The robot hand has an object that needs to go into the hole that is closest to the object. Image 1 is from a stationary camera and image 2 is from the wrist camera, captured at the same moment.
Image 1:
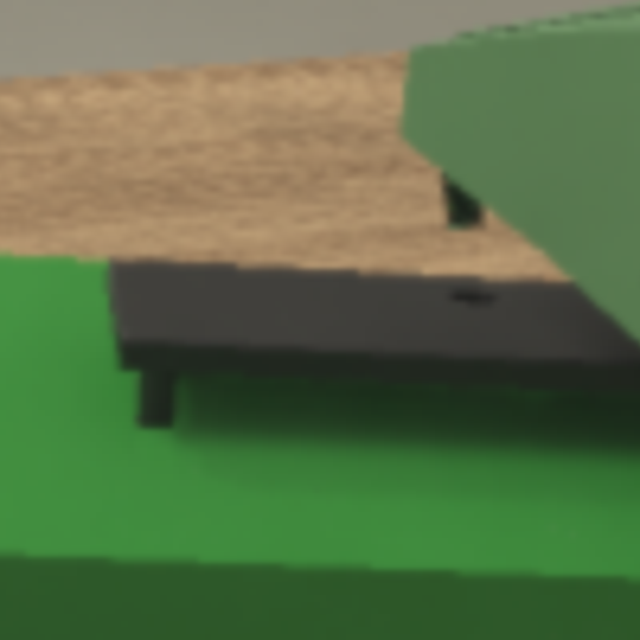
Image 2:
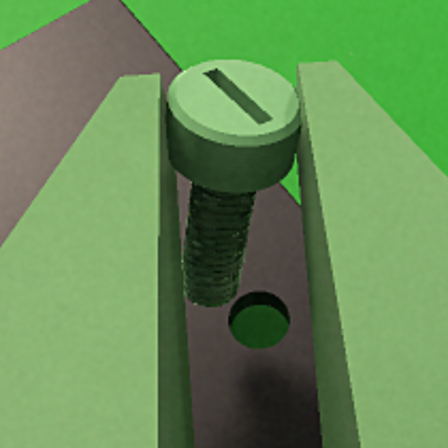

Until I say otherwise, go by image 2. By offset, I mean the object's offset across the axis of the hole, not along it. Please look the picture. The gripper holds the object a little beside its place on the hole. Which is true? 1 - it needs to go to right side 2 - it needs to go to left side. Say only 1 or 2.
1
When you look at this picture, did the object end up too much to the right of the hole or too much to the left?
left
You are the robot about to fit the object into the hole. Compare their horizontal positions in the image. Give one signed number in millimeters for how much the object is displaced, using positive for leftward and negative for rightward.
+5 mm
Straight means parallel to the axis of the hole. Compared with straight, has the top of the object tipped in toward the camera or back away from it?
It has tipped 17.7 degrees back away from the camera.
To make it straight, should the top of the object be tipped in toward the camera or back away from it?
It should be tipped 17.7 degrees in toward the camera.
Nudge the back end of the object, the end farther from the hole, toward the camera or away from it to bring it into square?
Toward the camera
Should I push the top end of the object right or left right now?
Left
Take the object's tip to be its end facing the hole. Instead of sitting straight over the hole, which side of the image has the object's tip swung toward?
Left
